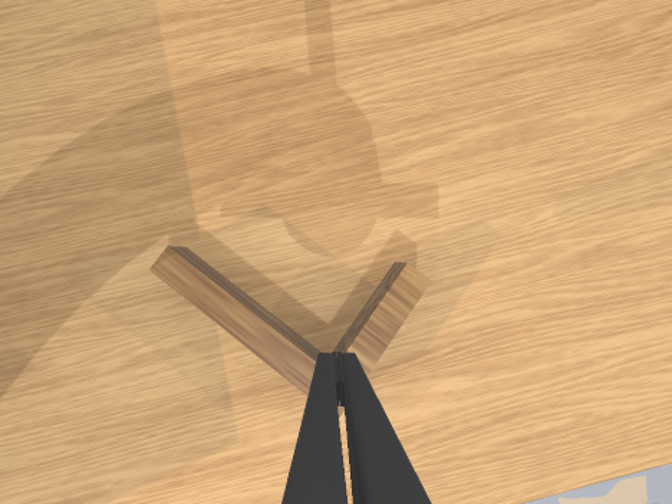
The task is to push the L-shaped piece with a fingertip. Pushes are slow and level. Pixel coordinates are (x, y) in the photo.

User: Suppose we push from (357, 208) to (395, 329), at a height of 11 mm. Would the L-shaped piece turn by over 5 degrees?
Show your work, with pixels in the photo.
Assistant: In the photo, it goes mostly down.
The center of mass is at (298, 323).
The push's line passes right of the center of mass.
Pushing down, right of the center of mass, turns it clockwise.
Answer: Yes.
